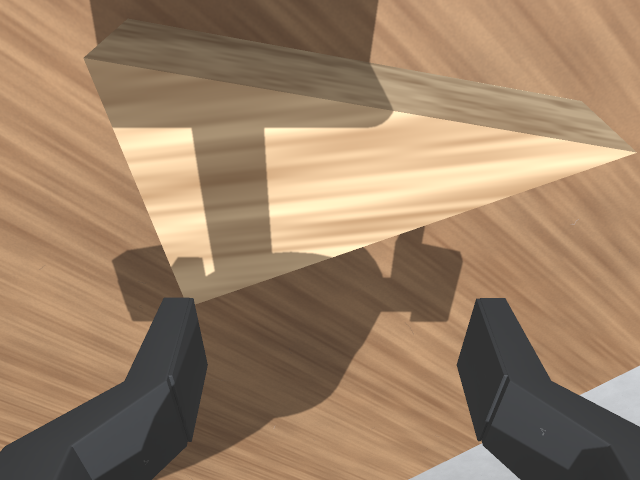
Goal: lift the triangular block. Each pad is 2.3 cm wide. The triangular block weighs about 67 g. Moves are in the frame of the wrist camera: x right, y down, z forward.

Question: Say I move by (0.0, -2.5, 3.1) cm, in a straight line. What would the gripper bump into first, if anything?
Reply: The triangular block

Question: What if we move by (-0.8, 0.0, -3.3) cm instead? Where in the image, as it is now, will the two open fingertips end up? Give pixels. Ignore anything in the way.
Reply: (99, 373) and (477, 373)

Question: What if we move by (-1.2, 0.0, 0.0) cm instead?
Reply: (149, 333) and (413, 333)
